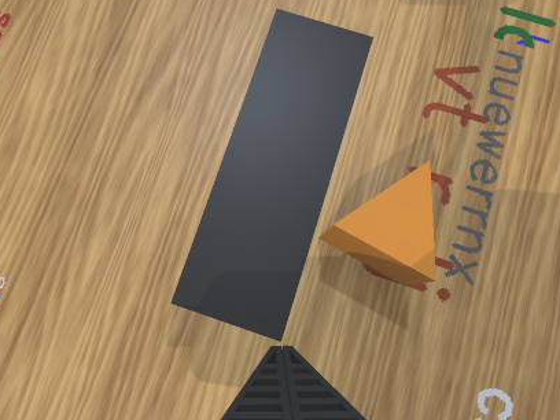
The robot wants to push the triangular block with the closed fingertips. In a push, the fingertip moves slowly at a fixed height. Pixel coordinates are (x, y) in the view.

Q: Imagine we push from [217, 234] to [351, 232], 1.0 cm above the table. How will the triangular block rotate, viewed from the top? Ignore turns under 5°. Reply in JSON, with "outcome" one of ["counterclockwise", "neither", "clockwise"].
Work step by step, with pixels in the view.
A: In the view, it goes mostly right.
The center of mass is at [385, 228]. Projected to the push's height, it's at [380, 231].
The push's line passes through the center of mass.
Pushing right, through the center of mass, slides it with almost no turn.
Answer: {"outcome": "neither"}
